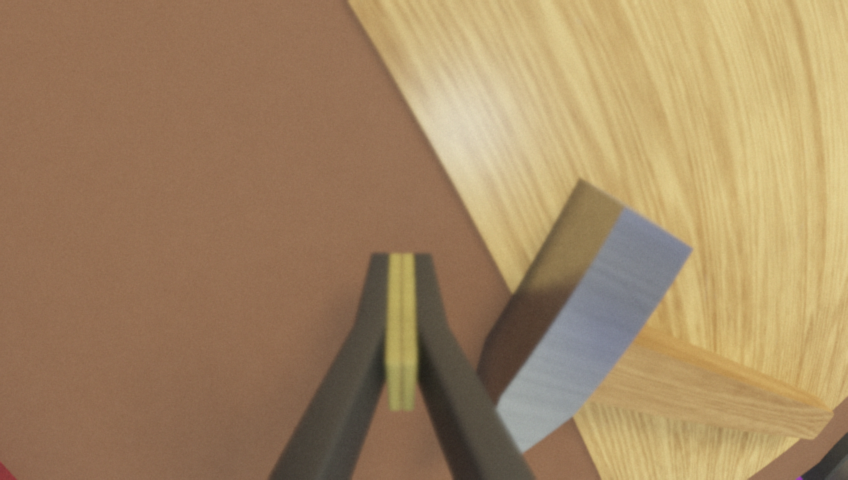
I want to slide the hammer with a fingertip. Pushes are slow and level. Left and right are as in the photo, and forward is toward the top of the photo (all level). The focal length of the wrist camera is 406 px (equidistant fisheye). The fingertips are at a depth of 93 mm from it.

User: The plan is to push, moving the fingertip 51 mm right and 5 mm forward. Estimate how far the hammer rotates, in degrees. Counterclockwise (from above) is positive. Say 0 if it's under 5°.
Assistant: -16

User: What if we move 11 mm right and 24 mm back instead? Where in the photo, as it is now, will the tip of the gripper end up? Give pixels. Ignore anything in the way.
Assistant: (444, 360)

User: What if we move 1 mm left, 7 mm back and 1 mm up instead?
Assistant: (398, 307)
